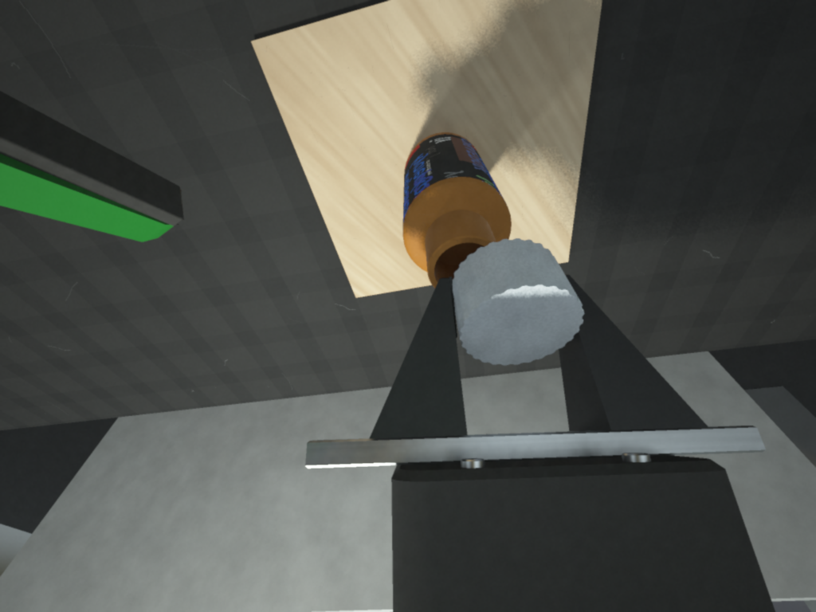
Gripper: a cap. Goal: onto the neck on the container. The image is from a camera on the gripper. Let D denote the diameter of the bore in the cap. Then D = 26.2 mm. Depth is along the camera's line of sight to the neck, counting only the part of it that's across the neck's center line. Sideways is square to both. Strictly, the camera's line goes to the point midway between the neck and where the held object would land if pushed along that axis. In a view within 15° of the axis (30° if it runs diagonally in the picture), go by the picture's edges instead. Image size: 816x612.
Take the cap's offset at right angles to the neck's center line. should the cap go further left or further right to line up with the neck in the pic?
further left

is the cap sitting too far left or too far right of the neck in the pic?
too far right

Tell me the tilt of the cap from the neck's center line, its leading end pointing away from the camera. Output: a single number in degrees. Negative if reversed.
-4

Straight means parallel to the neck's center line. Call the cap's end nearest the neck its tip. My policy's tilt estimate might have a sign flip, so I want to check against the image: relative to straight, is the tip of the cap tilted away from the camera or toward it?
The tip is tilted toward the camera.
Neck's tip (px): (465, 269)
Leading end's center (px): (503, 282)
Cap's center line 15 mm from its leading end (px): (516, 318)
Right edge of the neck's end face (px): (501, 258)
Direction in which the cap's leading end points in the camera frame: [-0.03, -0.71, 0.71]
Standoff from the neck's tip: 7 mm
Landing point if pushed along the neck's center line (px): (498, 269)
